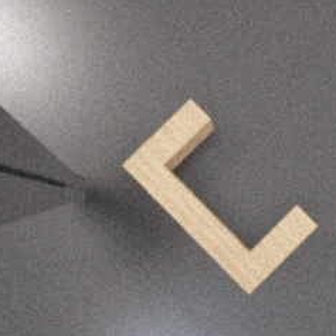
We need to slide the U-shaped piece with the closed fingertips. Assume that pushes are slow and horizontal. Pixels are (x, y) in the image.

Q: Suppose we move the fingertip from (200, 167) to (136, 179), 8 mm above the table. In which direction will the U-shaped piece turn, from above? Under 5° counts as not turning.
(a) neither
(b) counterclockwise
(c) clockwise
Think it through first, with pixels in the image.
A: In the image, it goes mostly left.
The center of mass is at (212, 206).
The push's line passes above the center of mass.
Pushing left, above the center of mass, turns it counterclockwise.
Answer: b
